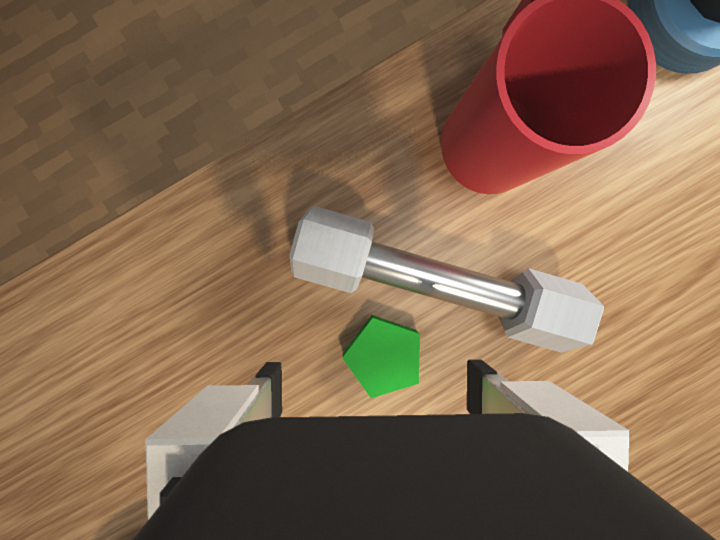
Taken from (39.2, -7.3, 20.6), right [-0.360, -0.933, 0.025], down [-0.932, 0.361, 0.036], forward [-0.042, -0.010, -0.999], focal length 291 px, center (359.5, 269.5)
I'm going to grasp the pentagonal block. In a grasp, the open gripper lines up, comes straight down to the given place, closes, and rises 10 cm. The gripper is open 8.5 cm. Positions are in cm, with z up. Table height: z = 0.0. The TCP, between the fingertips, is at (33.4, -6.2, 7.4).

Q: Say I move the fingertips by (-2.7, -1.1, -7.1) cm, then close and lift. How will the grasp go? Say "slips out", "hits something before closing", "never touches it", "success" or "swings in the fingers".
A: success

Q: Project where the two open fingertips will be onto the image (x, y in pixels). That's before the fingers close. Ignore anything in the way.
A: (334, 373) and (454, 371)

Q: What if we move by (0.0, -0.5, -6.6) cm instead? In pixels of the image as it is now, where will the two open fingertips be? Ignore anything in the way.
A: (312, 342) and (436, 341)

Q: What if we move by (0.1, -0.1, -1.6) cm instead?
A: (290, 371) and (455, 369)

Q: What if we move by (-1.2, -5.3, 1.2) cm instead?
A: (403, 379) and (601, 376)

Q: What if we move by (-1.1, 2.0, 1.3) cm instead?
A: (240, 442) and (443, 438)

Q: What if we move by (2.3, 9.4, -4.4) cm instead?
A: (139, 378) and (281, 376)

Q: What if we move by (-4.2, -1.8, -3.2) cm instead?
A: (352, 418) and (498, 416)

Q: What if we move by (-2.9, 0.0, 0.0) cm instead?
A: (305, 444) and (487, 441)
